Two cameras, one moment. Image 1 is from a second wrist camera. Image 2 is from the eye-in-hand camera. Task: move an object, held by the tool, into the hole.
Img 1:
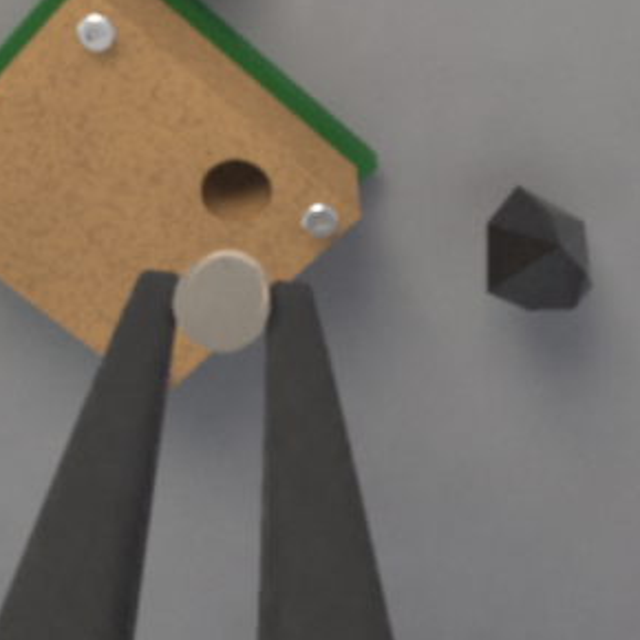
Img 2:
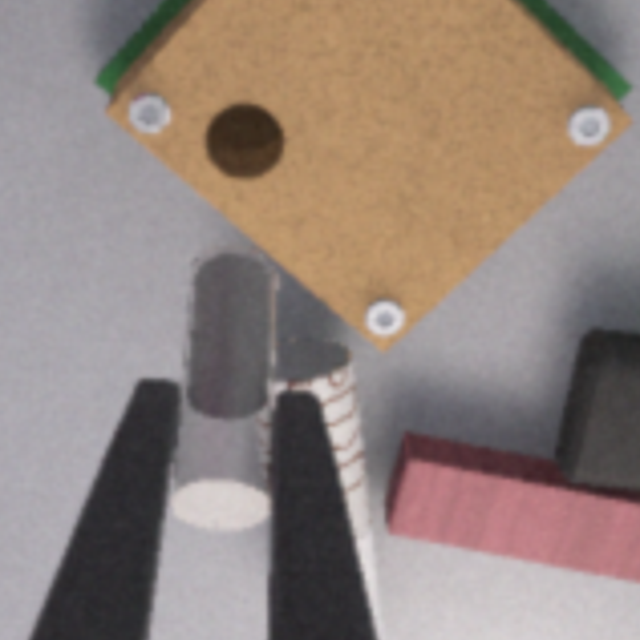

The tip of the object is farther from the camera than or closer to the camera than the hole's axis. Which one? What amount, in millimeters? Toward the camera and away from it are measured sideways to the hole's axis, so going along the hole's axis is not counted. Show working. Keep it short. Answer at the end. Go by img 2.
Img 2: leading end at (233, 271), hole at (244, 141)
Img 1: leading end at (229, 289), hole at (236, 191)
Let g be the gap along the axis, d the offset away from img 2's camera, and s the offset to the right in img 2
s ≈ 0.0 mm
In img 2 it looks 18.7 mm out along the axis: 0.29 g + 0.96 d = 18.7
In img 1 it looks 15.7 mm out along the axis: 0.45 g - 0.89 d - 0.01 s = 15.7
Solving: g = 46.0 mm, d = 5.6 mm
Answer: Farther, 5.6 mm
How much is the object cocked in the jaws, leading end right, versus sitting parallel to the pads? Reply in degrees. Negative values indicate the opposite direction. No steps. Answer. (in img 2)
-1
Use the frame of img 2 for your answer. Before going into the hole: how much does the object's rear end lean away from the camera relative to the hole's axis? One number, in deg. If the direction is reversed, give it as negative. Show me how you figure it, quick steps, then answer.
Leading end at (233, 271)
30 mm back along its center line: (223, 445)
If it were straight, that would be at (224, 359)
The difference has a component of 97.7 px farther from the camera
At about 6.86 px/mm, that's 97.7 / 6.86 = 14.2 mm
Its rear end leans asin(14.2 / 30) = 28° that way, so its leading end points closer to the camera
Answer: 28
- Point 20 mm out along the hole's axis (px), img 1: (232, 242)
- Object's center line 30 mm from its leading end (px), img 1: (223, 299)
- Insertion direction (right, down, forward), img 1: [0.05, -0.47, 0.88]
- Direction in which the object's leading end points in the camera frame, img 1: [0.04, 0.00, 1.00]
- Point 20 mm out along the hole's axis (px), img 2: (241, 178)
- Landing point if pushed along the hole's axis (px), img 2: (241, 173)
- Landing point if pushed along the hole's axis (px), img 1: (238, 165)
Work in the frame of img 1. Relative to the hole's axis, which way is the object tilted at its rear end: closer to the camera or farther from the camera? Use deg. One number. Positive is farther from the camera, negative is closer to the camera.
-28
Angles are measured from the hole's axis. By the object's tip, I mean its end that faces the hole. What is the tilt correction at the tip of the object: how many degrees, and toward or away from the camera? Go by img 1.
28° toward the camera
